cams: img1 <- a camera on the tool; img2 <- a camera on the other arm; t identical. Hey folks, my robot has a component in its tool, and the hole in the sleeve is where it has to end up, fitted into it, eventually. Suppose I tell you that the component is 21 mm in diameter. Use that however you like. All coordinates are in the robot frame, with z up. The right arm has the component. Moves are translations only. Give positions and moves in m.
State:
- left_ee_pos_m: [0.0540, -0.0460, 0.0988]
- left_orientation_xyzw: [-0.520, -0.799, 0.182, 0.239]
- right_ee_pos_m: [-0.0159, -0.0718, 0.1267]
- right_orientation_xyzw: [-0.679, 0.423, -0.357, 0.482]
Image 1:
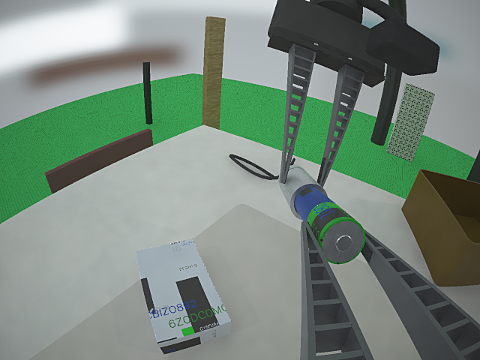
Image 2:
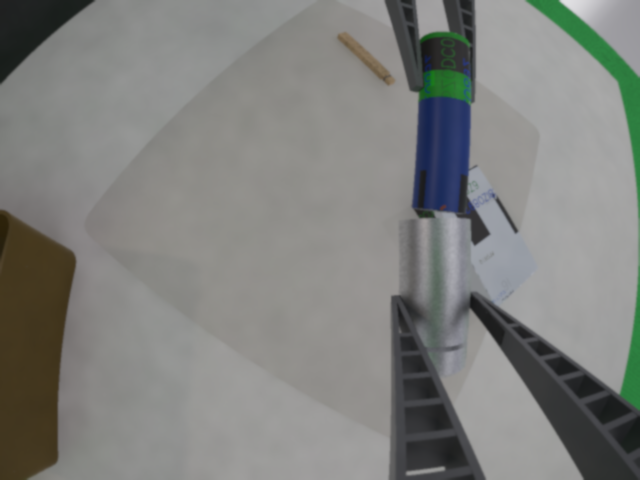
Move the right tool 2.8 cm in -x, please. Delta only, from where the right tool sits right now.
[-0.0280, 0.0000, 0.0000]
